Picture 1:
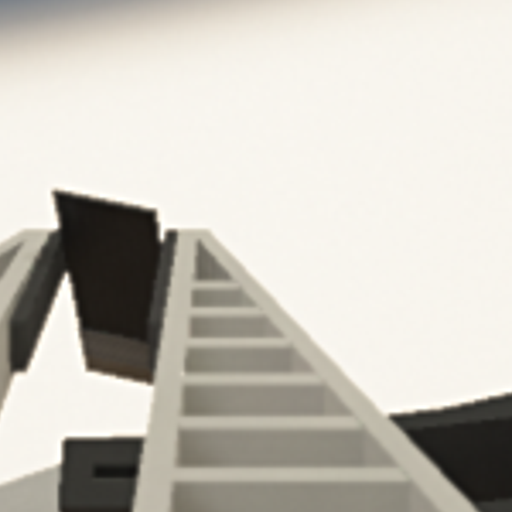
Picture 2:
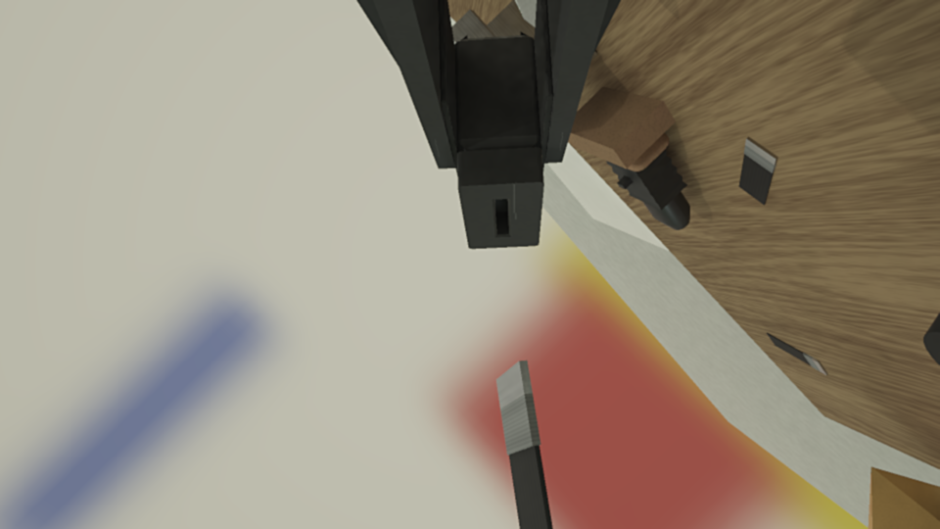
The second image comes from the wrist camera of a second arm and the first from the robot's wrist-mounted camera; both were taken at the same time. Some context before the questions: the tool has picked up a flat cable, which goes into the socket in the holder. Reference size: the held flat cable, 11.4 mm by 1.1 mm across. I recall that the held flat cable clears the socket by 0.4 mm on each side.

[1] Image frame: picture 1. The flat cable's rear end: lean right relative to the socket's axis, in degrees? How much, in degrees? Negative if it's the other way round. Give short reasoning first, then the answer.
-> Tip at (131, 377)
30 mm back along its center line: (109, 237)
If it were straight, that would be at (117, 214)
The difference has a component of 9.2 px left
At about 9.31 px/mm, that's 9.2 / 9.31 = 1.0 mm
Its rear end leans asin(1.0 / 30) = 2° that way, so its tip points right
Answer: -2

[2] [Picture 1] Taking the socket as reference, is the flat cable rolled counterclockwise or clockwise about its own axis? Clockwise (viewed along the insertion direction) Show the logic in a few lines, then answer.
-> Across its tip, its midline runs from (87, 367) to (175, 387)
Matched to the socket, that would run from (84, 378) to (177, 376)
So it's rolled about 16° clockwise
Answer: clockwise

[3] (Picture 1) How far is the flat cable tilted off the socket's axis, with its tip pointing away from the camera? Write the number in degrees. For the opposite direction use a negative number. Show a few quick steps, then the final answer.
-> If it were straight, the flat cable would be seen about 36° from end-on
It's seen about 30° from end-on
Its rear end leans 36 - 30 = 6° toward the camera, so its tip points away from the camera
Answer: +6

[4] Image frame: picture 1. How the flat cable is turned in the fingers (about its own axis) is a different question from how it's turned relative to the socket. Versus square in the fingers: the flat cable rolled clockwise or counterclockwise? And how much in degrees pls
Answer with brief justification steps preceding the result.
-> Across its tip, its midline runs from (87, 367) to (175, 387)
Square in the fingers, that would run from (84, 378) to (177, 376)
So it's rolled about 15° clockwise
Answer: 15° clockwise
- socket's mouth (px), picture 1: (139, 470)
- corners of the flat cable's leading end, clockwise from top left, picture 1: (88, 363), (176, 383), (174, 391), (85, 371)
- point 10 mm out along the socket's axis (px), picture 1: (135, 428)
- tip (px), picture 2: (510, 370)
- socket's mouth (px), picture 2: (502, 219)
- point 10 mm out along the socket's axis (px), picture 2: (505, 287)
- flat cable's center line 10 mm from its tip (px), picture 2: (523, 450)
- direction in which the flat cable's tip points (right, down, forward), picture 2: [-0.13, -0.93, 0.33]
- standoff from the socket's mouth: 21.3 mm
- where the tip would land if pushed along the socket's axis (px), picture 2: (503, 219)
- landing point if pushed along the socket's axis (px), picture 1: (139, 471)
